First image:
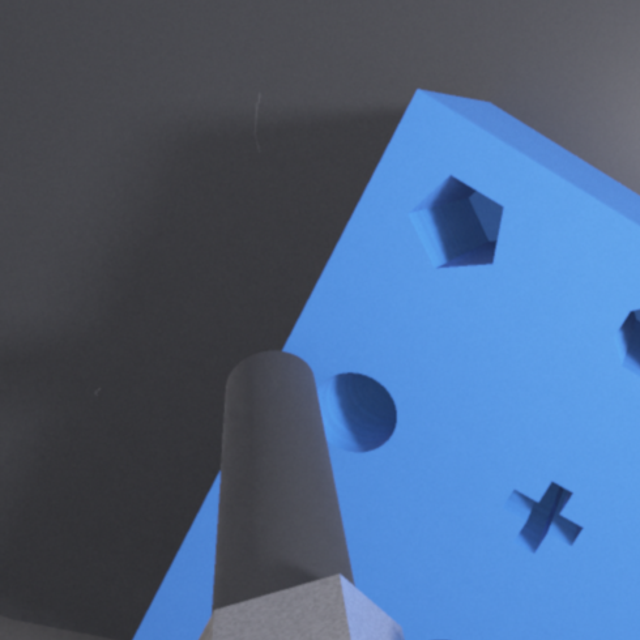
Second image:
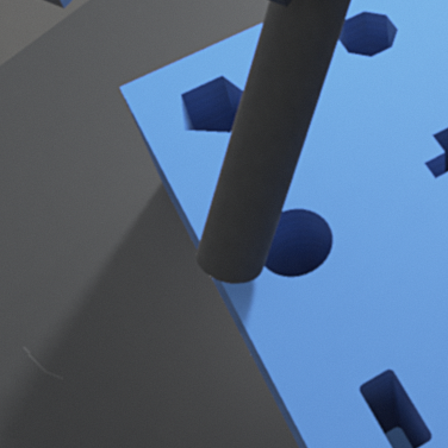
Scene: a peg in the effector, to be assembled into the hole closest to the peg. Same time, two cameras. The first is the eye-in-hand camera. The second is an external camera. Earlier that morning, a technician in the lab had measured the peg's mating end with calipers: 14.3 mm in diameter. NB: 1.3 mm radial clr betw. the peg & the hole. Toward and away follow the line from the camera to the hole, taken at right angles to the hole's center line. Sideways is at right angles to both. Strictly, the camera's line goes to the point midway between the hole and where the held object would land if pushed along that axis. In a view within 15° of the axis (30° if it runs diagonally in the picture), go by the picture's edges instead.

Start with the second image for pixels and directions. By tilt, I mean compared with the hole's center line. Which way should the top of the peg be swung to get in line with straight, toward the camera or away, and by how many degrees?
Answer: Toward the camera, 17°

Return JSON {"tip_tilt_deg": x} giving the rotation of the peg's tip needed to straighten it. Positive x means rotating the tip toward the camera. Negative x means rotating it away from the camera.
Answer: {"tip_tilt_deg": -17}

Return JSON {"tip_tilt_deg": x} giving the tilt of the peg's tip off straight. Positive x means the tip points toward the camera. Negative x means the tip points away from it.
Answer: {"tip_tilt_deg": 17}

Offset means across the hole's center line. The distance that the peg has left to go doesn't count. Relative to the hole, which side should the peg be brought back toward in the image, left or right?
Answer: Right

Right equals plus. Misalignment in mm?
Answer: -14.6 mm

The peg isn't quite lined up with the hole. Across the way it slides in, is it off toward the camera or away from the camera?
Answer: toward

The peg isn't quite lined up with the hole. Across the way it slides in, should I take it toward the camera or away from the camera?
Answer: away

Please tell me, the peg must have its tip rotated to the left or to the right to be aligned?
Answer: To the right.
